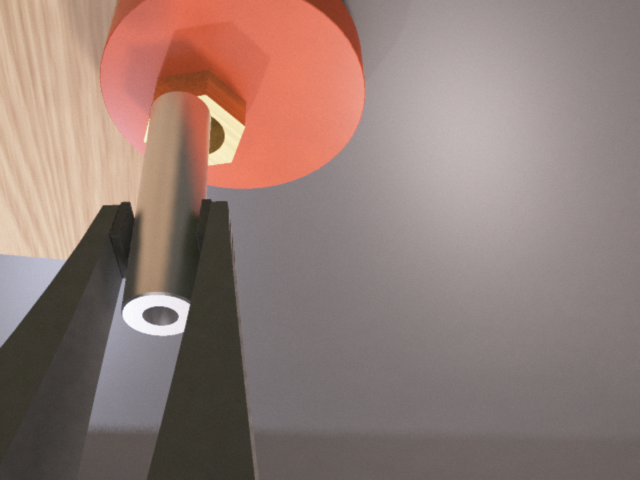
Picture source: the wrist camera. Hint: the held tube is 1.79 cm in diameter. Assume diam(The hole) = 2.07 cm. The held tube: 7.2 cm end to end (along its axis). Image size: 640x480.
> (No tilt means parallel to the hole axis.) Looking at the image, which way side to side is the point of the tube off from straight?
Left
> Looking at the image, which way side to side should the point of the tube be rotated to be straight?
Right
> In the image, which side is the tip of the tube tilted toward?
Left
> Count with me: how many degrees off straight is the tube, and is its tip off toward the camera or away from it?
2 degrees, away from the camera.
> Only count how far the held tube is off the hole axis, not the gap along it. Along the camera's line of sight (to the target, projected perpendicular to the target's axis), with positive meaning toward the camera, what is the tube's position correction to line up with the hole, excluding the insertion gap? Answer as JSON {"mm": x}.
{"mm": -17}
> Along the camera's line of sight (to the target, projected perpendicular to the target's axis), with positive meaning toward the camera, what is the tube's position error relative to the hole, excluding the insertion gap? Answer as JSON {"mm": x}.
{"mm": 17}
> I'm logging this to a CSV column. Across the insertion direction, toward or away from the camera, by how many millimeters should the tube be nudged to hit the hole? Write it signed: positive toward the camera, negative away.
-17
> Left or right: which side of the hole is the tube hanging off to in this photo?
left
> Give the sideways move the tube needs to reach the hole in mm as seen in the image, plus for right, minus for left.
+5 mm
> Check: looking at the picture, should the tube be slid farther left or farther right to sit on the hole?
Farther right
